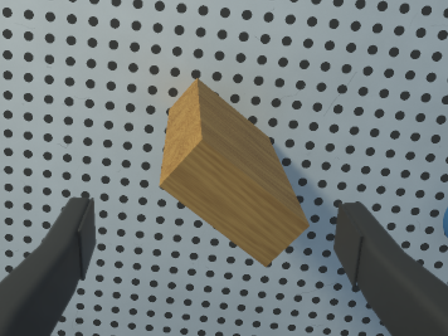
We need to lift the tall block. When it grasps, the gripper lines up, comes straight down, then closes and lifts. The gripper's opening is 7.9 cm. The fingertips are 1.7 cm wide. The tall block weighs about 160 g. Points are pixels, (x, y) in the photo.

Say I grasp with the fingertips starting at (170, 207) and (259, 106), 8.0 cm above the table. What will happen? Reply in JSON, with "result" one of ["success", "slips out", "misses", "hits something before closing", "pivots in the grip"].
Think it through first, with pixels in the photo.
Way in: clear.
The fingers overlap it by 4.2 cm from their tips.
Width at the pads: 3.1 cm
Once gripped, the pads press on it head-on.
Weight: about 160 g
Center of mass: (225, 156), 1.1 cm horizontally from the middle of where it's gripped
The pads can hold that.
Answer: {"result": "success"}
